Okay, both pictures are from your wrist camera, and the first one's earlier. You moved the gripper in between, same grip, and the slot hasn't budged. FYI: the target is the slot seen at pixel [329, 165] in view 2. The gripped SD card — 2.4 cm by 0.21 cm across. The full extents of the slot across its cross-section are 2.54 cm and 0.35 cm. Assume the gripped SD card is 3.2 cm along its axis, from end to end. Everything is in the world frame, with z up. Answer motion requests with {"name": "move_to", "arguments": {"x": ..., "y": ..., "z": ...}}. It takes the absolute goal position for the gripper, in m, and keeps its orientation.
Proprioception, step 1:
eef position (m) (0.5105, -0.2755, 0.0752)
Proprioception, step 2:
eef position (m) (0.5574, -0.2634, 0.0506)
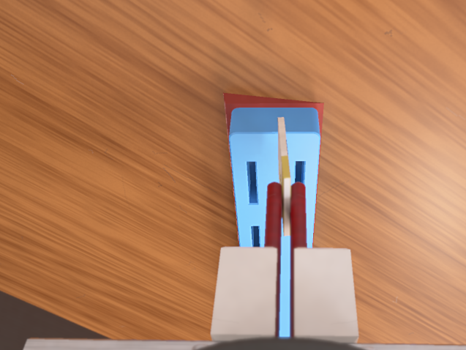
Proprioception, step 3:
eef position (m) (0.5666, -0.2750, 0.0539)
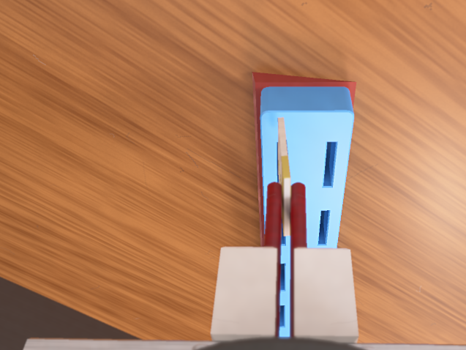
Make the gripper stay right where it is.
{"name": "move_to", "arguments": {"x": 0.5666, "y": -0.2750, "z": 0.0539}}
